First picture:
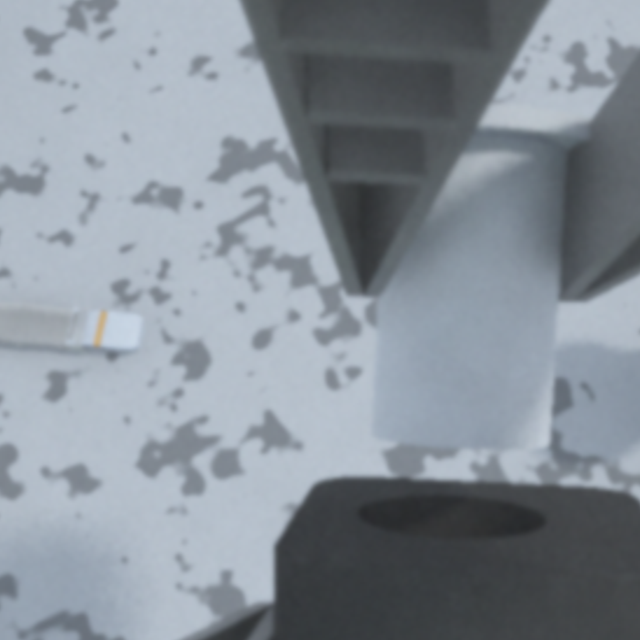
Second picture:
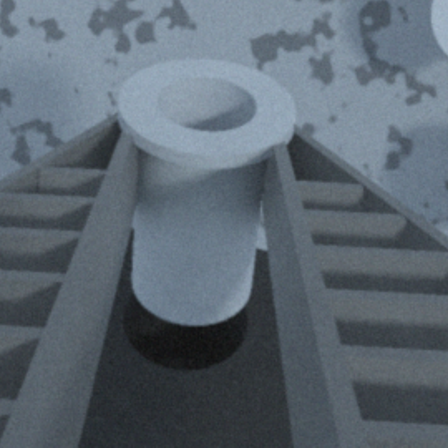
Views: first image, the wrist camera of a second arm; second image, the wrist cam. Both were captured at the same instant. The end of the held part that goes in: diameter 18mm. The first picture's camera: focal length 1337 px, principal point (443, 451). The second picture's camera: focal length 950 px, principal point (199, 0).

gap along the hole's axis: 7.9 mm
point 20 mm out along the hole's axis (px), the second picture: (190, 221)
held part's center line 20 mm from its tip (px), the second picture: (201, 172)
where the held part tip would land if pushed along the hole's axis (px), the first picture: (457, 514)
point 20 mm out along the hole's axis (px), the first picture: (460, 319)
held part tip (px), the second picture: (191, 280)
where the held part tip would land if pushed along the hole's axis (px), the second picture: (189, 317)
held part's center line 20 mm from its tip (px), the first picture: (471, 240)
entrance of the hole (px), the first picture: (451, 515)
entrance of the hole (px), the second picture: (185, 318)
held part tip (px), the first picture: (460, 439)
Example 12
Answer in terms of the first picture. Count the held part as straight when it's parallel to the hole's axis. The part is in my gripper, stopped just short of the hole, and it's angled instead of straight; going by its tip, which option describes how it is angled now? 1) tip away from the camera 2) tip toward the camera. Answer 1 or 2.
2
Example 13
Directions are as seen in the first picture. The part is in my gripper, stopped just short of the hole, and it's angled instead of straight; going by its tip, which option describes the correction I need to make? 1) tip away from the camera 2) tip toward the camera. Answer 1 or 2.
1
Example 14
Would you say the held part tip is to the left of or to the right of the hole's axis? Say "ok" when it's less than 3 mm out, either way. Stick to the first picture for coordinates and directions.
ok
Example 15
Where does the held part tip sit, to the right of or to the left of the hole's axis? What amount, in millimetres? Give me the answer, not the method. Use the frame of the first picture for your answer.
right, 0.5 mm
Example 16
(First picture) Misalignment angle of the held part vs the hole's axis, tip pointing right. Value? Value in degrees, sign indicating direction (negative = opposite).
-1
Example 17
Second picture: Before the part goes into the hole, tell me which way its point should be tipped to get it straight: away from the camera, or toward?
Away
